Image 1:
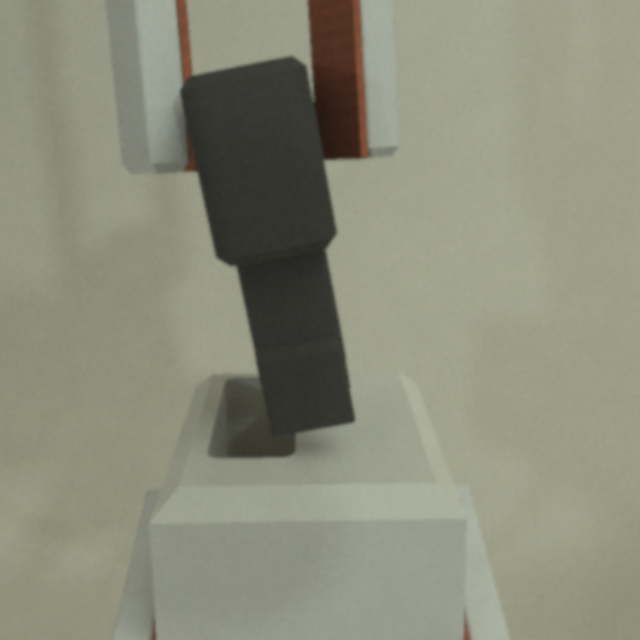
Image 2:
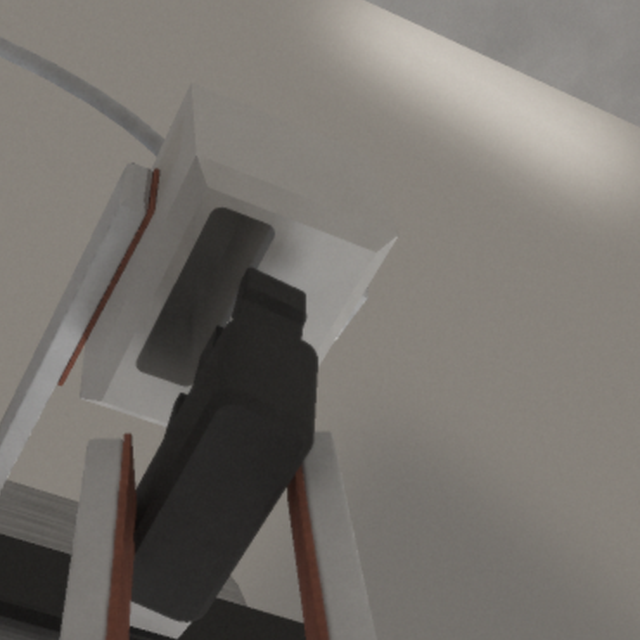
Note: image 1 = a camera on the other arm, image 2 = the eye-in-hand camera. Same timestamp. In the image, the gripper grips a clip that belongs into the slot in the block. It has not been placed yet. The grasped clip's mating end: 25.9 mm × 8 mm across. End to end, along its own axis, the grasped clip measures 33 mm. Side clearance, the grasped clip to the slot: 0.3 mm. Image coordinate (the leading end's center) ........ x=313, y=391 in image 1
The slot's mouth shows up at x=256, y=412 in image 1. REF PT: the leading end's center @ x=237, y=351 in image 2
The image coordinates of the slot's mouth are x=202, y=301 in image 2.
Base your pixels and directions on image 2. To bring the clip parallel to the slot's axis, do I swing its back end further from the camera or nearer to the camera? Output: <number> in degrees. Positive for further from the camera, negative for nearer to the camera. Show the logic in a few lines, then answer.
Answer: Leading end at x=237, y=351
30 mm back along its center line: x=209, y=499
If it were straight, that would be at x=255, y=516
The difference has a component of 18.2 px nearer to the camera
At about 7.25 px/mm, that's 18.2 / 7.25 = 2.5 mm
Its back end leans asin(2.5 / 30) = 5° that way, so its leading end points further from the camera
Answer: 5

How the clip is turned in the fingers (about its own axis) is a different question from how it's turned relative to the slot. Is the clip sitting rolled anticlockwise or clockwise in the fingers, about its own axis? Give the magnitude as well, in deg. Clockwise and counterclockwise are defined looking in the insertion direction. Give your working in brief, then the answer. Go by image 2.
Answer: Across its leading end, its midline runs from x=209, y=338 to x=265, y=364
Square in the fingers, that would run from x=206, y=350 to x=268, y=352
So it's rolled about 26° clockwise
Answer: Clockwise, 26°

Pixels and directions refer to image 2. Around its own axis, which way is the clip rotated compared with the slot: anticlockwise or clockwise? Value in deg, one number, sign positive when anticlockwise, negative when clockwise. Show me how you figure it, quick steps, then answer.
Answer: Across its leading end, its midline runs from x=209, y=338 to x=265, y=364
Matched to the slot, that would run from x=209, y=338 to x=265, y=364
So it's rolled about 0°
Answer: 0

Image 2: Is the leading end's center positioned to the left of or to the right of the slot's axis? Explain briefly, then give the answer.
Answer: Leading end at x=237, y=351, slot at x=202, y=301
Gap along the axis ≈ 3.4 mm
Pushed straight in, it lands at x=235, y=336
Its miss has a component of 29.7 px to the right
Scale that way ≈ 7.78 px/mm
Offset = 29.7 / 7.78 = 3.8 mm
Answer: Right

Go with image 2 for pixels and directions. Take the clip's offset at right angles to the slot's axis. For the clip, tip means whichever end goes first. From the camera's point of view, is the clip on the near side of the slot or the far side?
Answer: The far side.

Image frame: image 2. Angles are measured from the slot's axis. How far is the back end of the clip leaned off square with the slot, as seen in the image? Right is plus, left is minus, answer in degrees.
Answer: -9°
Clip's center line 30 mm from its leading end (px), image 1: x=255, y=102
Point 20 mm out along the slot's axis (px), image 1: x=250, y=230
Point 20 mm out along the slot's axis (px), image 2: x=209, y=396
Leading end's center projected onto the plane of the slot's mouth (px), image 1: x=313, y=422
